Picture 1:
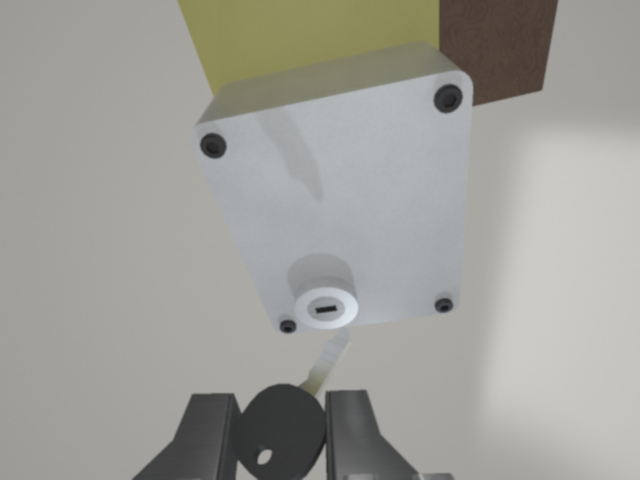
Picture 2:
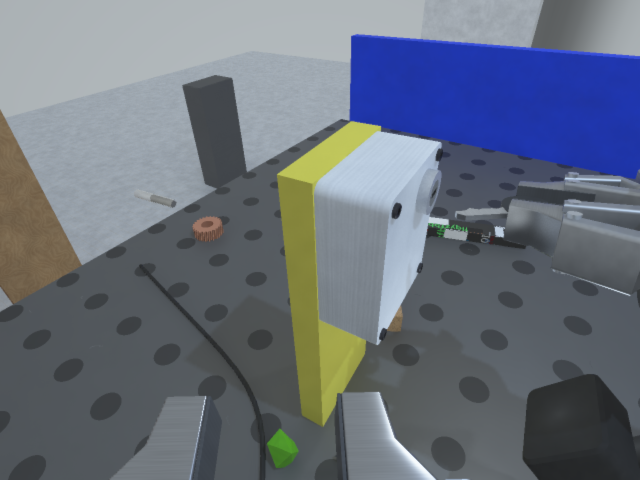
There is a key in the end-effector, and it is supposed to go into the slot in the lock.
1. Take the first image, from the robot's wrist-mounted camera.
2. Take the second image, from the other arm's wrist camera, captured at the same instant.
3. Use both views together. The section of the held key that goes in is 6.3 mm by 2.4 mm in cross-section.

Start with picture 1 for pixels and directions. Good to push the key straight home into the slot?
No. Swing the key's rear end 33° to the right and 6° nearer to the camera, pivoting on its tip. Turn it 3° anticlockwise, as seen from its rear end. Shift the key 6 mm to the left and 5 mm further from the camera. Then push it straight in.
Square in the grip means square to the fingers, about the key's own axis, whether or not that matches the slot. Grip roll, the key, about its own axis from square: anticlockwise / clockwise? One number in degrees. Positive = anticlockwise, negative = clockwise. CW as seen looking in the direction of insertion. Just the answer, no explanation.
11
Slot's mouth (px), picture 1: (326, 309)
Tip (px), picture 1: (345, 329)
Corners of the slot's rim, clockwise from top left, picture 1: (314, 307), (336, 304), (337, 310), (316, 313)
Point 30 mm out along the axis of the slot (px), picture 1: (328, 400)
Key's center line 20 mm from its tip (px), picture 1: (307, 389)
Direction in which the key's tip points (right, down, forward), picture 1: [0.53, -0.62, 0.58]
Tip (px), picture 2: (455, 214)
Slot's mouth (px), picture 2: (433, 193)
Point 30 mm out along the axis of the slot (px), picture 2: (505, 210)
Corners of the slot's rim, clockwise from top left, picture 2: (436, 186), (435, 192), (431, 199), (432, 193)
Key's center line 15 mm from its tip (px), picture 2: (490, 212)
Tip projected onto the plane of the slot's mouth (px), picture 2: (428, 207)
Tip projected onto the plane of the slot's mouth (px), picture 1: (343, 297)
